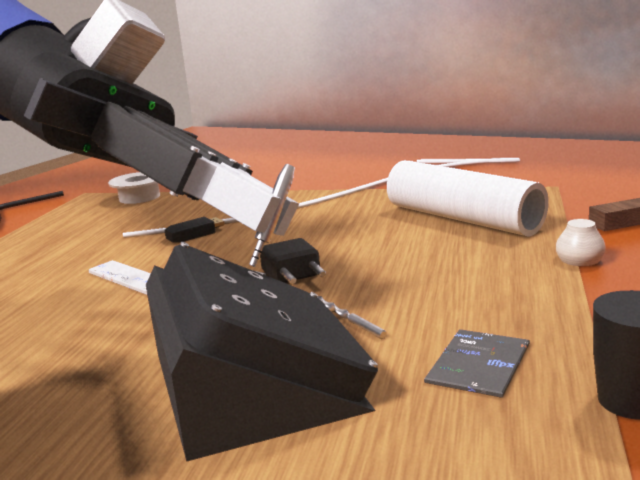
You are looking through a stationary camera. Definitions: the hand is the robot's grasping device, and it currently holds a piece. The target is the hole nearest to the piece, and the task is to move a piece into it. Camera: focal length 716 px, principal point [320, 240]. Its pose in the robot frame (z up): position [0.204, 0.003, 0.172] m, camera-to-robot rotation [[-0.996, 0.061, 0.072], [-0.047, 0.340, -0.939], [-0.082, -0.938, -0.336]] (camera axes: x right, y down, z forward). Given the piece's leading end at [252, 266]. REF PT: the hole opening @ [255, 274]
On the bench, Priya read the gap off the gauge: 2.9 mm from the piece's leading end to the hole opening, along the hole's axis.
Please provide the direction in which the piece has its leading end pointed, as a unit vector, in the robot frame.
[0.39, 0.45, -0.80]
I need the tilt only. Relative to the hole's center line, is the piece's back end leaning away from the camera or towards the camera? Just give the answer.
away
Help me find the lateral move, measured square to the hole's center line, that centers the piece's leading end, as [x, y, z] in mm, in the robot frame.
[-3.1, 2.0, -1.4]
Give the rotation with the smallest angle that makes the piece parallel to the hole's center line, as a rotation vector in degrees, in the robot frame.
[-13, -5, -9]
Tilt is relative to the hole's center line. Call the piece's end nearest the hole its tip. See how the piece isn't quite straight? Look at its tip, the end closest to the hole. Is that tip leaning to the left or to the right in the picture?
Right
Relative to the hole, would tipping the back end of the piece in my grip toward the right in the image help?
Yes
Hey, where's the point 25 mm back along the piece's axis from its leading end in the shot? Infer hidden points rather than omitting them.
[269, 220]
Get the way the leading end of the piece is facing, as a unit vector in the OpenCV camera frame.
[-0.34, 0.93, -0.13]
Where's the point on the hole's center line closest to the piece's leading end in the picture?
[258, 269]
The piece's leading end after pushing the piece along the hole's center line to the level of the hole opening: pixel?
[249, 271]
